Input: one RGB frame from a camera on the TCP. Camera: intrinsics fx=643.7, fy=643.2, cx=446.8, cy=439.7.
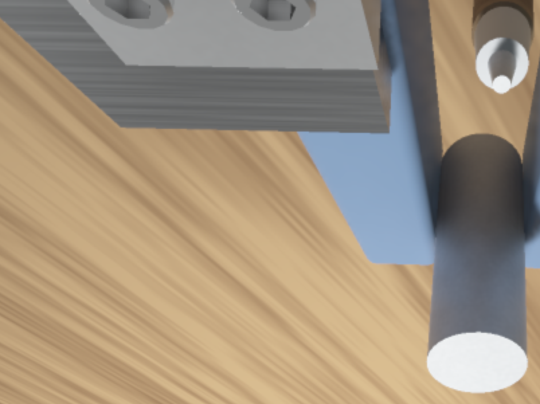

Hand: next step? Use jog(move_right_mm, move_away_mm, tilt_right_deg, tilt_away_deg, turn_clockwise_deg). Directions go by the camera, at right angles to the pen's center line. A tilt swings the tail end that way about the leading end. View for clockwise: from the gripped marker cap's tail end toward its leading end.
jog(3.0, 0.2, -1, 0, 0)
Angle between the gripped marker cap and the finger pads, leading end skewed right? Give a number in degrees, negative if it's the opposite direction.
-1
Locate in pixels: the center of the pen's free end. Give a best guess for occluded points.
[501, 84]
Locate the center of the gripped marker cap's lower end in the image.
[481, 169]
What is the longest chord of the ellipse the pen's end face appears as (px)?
18 px
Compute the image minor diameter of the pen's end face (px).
17 px
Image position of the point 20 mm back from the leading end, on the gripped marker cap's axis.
[479, 258]
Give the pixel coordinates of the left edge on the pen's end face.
[492, 84]
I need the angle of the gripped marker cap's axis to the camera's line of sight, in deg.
38 degrees
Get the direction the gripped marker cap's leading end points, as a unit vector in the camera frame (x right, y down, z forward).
[0.04, -0.87, 0.49]
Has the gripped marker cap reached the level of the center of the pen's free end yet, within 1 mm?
No
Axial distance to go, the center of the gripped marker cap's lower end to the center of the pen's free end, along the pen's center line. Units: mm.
23 mm
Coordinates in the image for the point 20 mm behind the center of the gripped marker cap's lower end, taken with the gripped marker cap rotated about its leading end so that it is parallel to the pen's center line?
[477, 258]
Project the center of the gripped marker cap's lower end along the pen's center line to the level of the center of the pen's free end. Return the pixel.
[484, 83]
